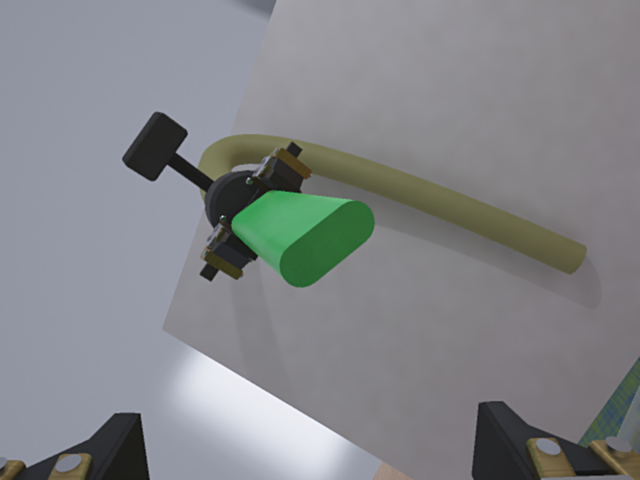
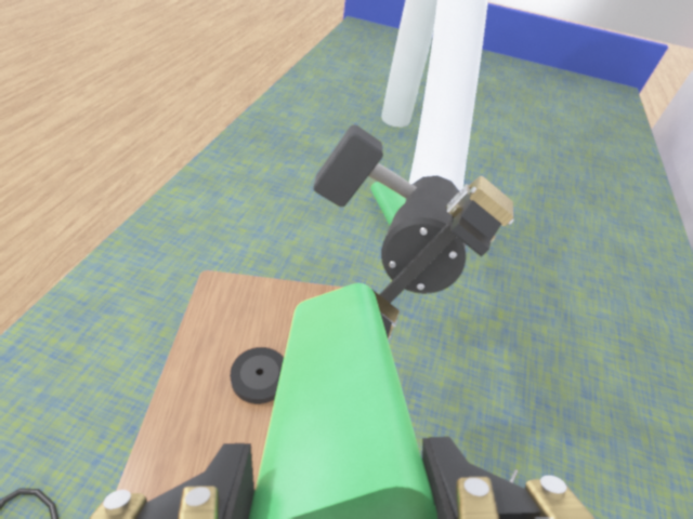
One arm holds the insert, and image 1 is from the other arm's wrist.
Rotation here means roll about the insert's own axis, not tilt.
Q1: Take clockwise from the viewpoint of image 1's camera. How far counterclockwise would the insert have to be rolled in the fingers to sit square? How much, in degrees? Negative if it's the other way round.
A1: 19

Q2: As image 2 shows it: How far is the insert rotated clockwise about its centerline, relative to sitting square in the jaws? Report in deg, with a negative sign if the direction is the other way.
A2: -19

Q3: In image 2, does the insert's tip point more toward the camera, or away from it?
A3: Away

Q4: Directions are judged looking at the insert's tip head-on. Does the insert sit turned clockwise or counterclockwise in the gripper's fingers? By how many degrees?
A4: Clockwise, 19°

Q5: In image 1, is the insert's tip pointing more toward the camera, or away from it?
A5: Toward
